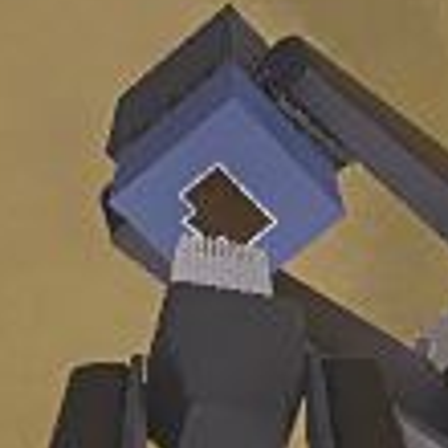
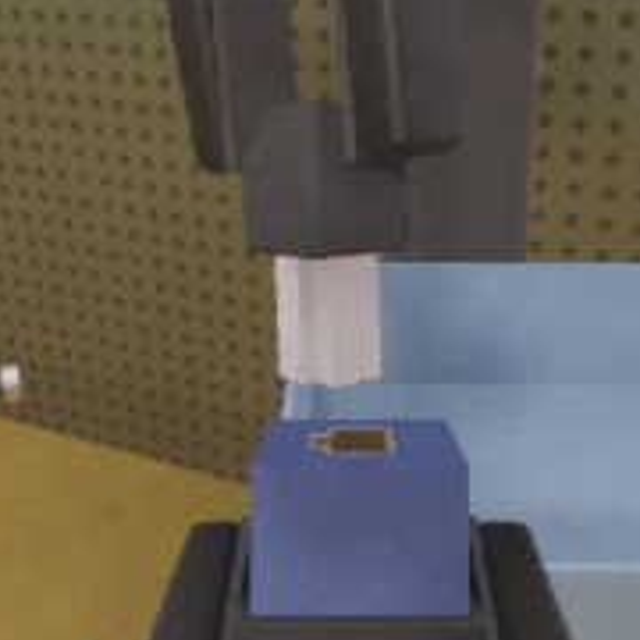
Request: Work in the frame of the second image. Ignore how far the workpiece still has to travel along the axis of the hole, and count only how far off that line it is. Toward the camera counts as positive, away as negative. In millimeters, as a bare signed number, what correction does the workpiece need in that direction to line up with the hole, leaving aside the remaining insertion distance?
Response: -1.6
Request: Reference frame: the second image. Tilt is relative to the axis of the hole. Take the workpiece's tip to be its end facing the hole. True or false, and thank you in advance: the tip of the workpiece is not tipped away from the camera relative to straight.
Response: False
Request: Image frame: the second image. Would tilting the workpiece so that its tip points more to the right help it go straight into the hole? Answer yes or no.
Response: no
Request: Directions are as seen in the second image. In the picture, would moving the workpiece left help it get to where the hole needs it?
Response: No
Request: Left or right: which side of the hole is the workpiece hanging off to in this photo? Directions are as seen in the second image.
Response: left
